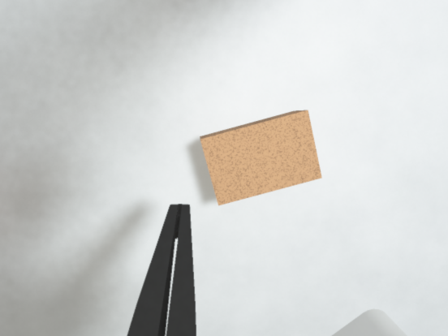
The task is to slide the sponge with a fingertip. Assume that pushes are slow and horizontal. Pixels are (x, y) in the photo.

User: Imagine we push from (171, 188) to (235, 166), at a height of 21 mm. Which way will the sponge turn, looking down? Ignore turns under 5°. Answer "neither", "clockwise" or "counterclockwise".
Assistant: neither

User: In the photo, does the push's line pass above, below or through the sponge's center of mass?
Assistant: Through it

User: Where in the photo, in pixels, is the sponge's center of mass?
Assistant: (257, 156)

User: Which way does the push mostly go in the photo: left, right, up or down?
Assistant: right
